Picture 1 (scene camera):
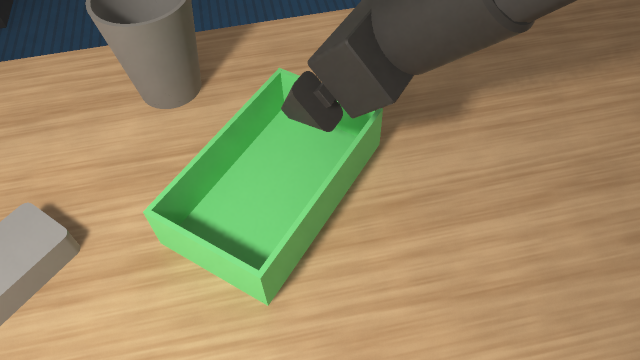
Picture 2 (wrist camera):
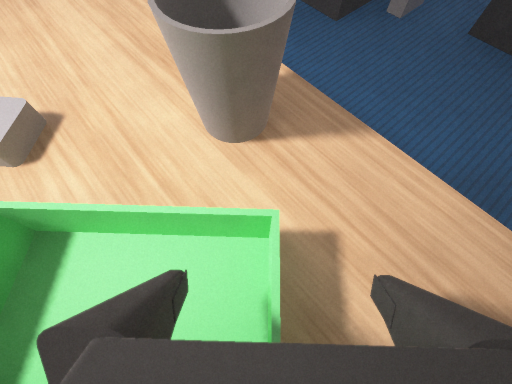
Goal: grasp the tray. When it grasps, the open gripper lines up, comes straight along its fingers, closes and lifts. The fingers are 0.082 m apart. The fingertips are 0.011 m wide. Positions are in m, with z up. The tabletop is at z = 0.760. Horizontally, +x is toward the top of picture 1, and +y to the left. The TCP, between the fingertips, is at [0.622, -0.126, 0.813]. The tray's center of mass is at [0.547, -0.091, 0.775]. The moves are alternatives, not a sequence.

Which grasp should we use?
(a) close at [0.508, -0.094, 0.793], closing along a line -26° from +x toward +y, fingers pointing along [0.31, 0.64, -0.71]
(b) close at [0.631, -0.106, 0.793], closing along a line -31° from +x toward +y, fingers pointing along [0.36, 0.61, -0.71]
(b)

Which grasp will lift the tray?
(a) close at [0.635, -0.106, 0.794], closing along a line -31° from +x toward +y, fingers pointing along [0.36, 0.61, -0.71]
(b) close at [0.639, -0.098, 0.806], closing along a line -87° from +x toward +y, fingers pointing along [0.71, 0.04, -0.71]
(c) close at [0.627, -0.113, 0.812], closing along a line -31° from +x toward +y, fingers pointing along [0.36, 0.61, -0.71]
(a)

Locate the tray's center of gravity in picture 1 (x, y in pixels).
[275, 179]

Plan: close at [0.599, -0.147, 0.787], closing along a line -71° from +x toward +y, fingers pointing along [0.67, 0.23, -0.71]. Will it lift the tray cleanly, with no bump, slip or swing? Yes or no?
No

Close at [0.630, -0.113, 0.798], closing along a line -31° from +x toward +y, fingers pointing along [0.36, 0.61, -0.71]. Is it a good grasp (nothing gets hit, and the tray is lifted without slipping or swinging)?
Yes.

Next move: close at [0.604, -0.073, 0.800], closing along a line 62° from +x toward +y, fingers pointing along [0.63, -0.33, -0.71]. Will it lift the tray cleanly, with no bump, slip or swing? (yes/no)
yes

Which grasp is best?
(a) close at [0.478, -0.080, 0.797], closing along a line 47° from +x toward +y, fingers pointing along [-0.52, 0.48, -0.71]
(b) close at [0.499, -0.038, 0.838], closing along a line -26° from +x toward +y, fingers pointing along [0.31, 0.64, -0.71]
(a)

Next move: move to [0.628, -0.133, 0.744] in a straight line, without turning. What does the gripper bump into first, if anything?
The tray
